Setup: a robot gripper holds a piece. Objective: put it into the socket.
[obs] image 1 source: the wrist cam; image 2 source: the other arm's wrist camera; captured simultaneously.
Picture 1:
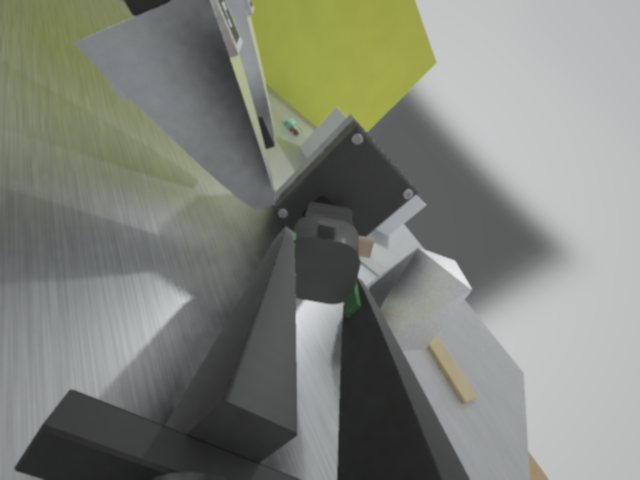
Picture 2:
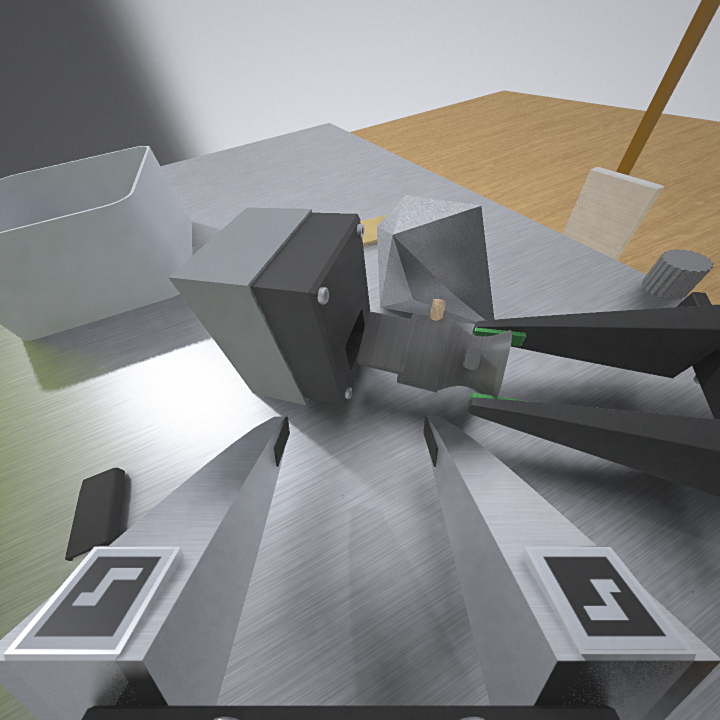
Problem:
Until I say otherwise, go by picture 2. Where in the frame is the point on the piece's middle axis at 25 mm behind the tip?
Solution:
[412, 349]
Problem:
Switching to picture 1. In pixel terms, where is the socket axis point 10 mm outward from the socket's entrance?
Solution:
[327, 225]
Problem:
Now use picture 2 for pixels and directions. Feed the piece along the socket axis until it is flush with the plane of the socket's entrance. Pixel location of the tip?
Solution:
[354, 337]
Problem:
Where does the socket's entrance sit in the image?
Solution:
[356, 339]
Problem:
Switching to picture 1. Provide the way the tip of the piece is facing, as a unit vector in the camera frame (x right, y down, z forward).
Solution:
[0.08, -0.44, 0.89]
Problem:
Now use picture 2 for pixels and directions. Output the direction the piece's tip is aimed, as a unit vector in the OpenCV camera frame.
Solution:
[-0.94, -0.22, 0.27]
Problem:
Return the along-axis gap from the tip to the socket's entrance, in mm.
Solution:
6.8
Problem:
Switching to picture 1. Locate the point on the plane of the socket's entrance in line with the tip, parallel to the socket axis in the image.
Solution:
[328, 214]
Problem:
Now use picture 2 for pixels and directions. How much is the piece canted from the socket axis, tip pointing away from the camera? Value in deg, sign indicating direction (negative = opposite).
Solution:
0
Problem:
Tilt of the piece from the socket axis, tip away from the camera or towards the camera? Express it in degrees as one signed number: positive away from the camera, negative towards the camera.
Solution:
0
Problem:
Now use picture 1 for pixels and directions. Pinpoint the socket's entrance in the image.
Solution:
[327, 219]
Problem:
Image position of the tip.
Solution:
[328, 218]
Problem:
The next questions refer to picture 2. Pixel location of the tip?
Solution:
[366, 339]
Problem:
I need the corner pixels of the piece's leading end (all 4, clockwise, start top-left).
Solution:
[368, 311], [376, 318], [365, 364], [356, 362]
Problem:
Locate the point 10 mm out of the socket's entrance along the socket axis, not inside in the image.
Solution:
[373, 342]
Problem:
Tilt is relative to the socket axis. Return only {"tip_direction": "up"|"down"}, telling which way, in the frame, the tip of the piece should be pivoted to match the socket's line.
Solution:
{"tip_direction": "down"}
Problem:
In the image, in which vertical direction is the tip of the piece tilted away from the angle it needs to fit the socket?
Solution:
Up
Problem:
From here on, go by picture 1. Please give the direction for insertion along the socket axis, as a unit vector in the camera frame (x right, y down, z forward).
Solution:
[0.02, -0.45, 0.89]
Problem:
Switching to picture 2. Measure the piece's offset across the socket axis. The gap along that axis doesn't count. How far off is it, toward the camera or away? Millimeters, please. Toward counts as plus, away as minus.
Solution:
+3.6 mm
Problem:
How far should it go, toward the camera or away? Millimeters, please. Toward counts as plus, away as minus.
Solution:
-3.6 mm
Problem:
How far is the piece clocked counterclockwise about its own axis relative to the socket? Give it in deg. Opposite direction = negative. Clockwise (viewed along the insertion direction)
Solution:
36
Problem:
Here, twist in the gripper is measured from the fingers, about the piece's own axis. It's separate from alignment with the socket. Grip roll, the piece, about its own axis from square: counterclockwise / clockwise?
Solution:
counterclockwise
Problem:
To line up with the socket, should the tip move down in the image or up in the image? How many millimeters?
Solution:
0.8 mm down
